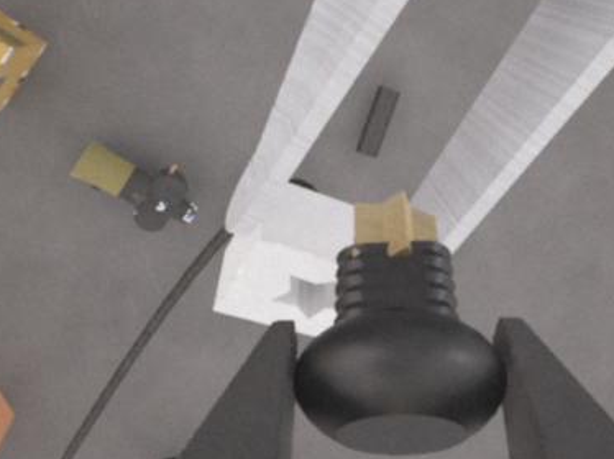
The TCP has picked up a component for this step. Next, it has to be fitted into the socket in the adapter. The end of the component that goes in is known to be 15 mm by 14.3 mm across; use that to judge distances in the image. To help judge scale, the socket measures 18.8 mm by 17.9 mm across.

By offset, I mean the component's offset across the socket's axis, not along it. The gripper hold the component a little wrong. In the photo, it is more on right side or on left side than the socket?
Right side

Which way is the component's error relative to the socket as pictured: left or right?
Right

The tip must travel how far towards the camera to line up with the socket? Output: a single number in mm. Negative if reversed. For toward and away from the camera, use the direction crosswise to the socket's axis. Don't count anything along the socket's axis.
-28.6

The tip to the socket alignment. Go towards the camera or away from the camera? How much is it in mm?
28.6 mm away

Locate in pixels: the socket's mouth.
(313, 297)

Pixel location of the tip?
(391, 217)

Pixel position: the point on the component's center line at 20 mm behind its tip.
(395, 313)

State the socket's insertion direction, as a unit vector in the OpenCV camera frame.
[0.01, -0.73, 0.68]

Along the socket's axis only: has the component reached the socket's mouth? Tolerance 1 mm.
Yes

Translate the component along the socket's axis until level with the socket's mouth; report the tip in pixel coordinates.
(391, 214)
